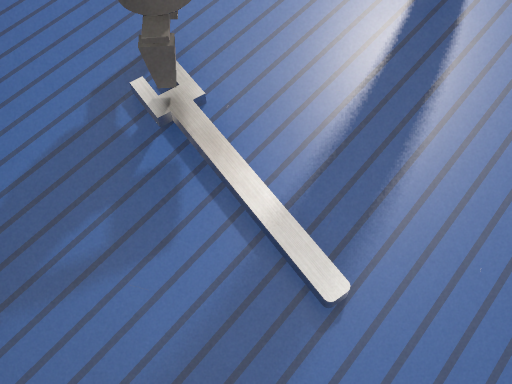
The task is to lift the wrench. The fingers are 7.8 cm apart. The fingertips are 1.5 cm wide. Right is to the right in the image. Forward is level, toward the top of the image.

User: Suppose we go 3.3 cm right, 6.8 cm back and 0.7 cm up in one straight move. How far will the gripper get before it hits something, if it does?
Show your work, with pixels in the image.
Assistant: Path of the gripper's tip: (168, 49) to (201, 103)
Height above the table: 2.1 cm to 2.7 cm
Nothing is in the way.
Answer: All the way
